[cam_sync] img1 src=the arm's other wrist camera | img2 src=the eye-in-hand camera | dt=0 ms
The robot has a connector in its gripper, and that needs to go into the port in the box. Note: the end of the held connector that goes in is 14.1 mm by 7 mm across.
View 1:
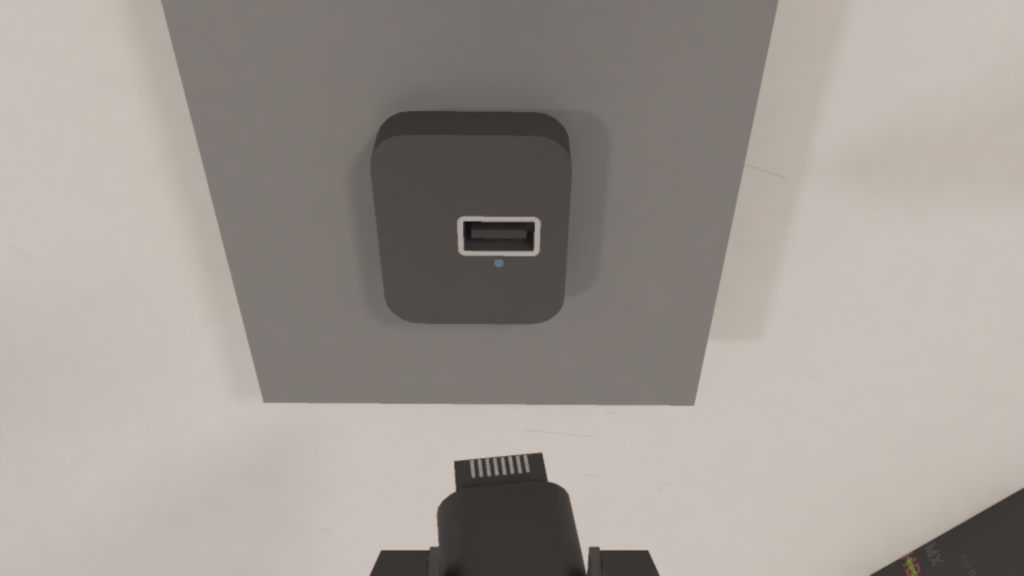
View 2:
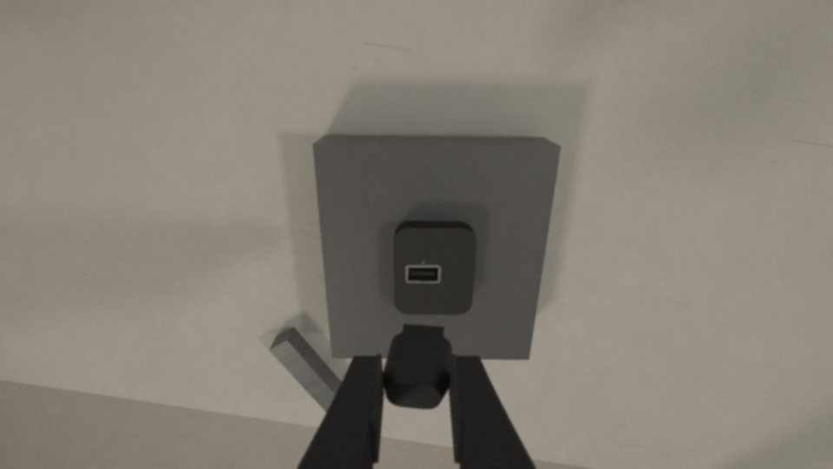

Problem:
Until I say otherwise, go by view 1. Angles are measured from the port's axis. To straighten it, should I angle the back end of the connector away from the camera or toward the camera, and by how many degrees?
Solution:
Away from the camera, 2 degrees
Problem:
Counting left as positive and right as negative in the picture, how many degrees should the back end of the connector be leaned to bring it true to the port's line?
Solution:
7°
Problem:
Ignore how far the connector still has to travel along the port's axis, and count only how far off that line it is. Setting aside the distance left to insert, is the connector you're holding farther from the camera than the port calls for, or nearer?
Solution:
Farther
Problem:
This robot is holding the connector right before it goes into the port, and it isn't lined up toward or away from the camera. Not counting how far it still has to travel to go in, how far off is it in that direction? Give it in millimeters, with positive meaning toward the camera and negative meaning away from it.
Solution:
-6.7 mm
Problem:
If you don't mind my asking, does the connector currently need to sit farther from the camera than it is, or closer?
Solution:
closer
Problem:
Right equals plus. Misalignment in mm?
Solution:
0.8 mm
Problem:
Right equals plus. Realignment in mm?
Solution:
-0.8 mm
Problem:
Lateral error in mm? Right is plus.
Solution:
0.8 mm
